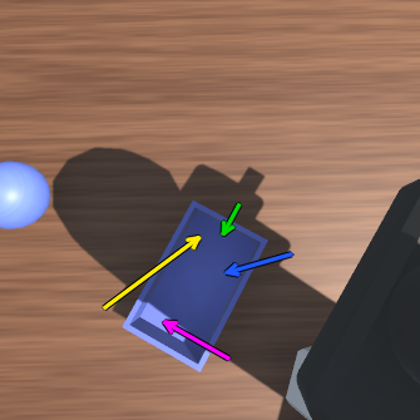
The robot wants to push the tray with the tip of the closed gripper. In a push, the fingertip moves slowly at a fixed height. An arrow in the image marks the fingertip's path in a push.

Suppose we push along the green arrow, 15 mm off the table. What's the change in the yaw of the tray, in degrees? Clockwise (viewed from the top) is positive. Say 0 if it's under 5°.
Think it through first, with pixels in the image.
The push goes from (238, 204) to (223, 233).
In the image, it goes mostly down.
The center of mass is at (198, 280).
The push's line passes through the center of mass.
Pushing down, through the center of mass, slides it with almost no turn.
Answer: 0
